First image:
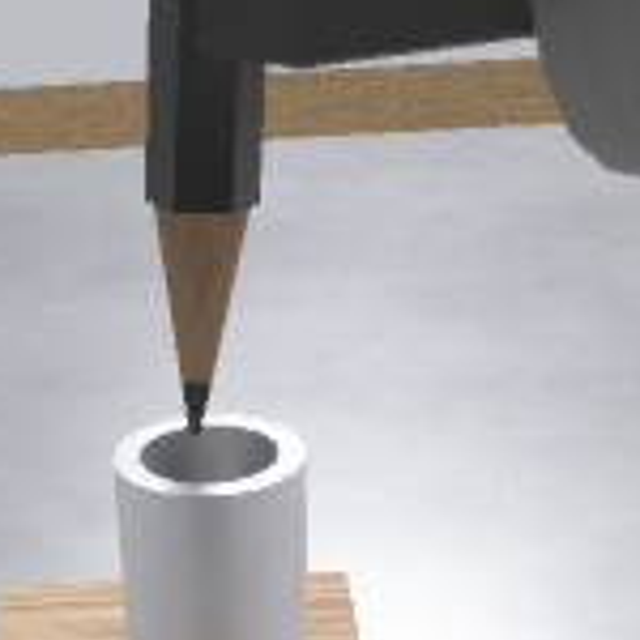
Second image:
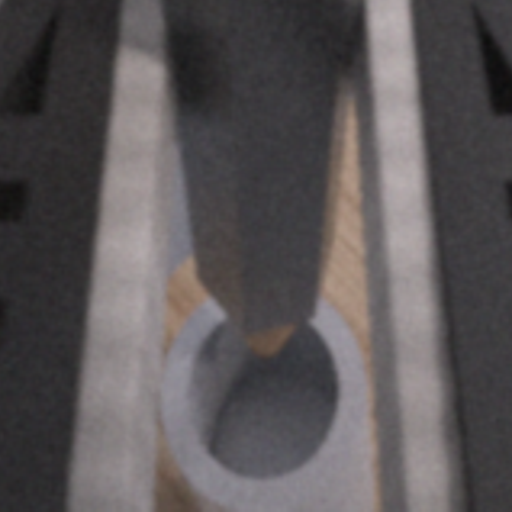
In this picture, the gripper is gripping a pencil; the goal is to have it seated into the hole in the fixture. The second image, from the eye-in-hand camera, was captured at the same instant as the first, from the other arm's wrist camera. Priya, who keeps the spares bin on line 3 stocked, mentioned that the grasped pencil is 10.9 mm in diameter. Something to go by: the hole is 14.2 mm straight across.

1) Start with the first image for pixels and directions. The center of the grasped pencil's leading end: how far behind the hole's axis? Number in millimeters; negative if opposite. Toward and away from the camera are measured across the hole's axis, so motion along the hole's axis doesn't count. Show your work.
The first image: lower end at (195, 432), hole at (209, 453)
The second image: lower end at (265, 355), hole at (263, 387)
Let g be the gap along the axis, d the offset away from the first image's camera, and s the offset to the right in the first image
s ≈ -1.3 mm
In the first image it looks 2.1 mm out along the axis: 0.91 g + 0.42 d = 2.1
In the second image it looks 1.1 mm across the axis (right is positive): 0.91 d + 0.41 s = 1.1
Solving: g = 1.5 mm, d = 1.8 mm
Answer: 1.8

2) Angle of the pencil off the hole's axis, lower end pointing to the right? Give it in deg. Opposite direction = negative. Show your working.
Lower end at (195, 432)
30 mm back along its center line: (204, 133)
If it were straight, that would be at (181, 137)
The difference has a component of 23.4 px to the right
At about 10.74 px/mm, that's 23.4 / 10.74 = 2.2 mm
Its top leans asin(2.2 / 30) = 4° that way, so its lower end points to the left
Answer: -4

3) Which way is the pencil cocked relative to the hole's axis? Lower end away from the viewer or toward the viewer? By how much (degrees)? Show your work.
If it were straight, the pencil would be seen about 66° from end-on
It's seen about 69° from end-on
Its top leans 69 - 66 = 3° away from the viewer, so its lower end points toward the viewer
Answer: 3° toward

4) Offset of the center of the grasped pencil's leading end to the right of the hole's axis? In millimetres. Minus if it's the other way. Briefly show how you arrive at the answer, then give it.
Lower end at (195, 432), hole at (209, 453)
Gap along the axis ≈ 1.5 mm
Pushed straight in, it lands at (195, 446)
Its miss has a component of 13.3 px to the left
Scale that way ≈ 9.94 px/mm
Offset = 13.3 / 9.94 = 1.3 mm
Answer: -1.3

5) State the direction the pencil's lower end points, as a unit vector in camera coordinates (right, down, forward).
[-0.02, 0.93, 0.37]

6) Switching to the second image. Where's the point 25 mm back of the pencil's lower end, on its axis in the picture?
(265, 254)

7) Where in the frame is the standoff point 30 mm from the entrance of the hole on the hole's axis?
(225, 261)

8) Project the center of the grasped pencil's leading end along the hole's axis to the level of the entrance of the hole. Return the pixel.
(267, 361)
